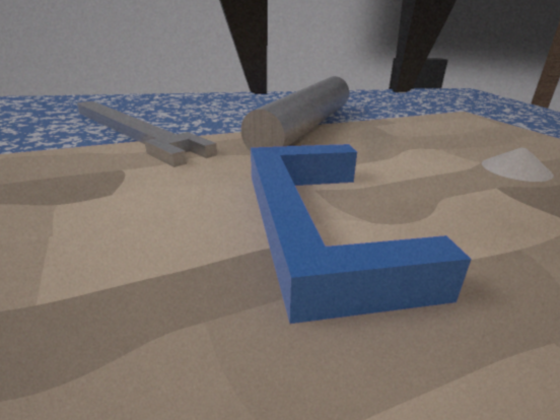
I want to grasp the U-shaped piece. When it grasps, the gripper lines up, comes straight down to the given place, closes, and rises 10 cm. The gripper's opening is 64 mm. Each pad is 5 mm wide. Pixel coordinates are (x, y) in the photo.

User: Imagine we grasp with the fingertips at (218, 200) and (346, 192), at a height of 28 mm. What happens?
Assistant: The fingers miss it, and close on air.
